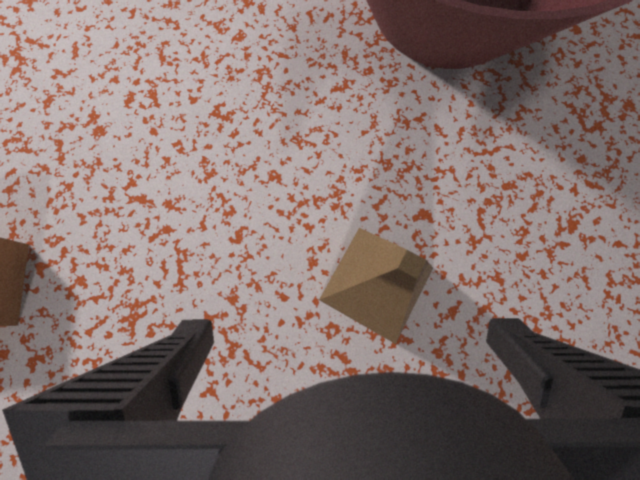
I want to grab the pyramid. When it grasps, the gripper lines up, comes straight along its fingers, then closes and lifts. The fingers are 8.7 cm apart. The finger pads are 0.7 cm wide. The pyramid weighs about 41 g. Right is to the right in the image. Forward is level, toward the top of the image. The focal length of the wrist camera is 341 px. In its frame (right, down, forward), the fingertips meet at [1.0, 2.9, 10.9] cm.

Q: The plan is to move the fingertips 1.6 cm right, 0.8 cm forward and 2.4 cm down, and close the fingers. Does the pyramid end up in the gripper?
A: No.

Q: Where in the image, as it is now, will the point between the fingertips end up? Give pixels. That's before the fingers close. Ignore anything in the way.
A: [386, 306]

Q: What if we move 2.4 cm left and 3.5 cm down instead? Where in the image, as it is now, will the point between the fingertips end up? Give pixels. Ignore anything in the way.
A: [286, 327]

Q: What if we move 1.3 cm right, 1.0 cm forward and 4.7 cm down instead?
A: [369, 303]

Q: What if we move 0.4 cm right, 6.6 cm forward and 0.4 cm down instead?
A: [356, 147]

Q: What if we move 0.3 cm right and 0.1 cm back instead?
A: [359, 333]

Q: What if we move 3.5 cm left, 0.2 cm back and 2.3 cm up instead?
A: [219, 343]

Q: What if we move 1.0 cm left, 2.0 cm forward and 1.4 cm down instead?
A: [318, 273]

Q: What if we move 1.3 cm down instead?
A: [347, 329]
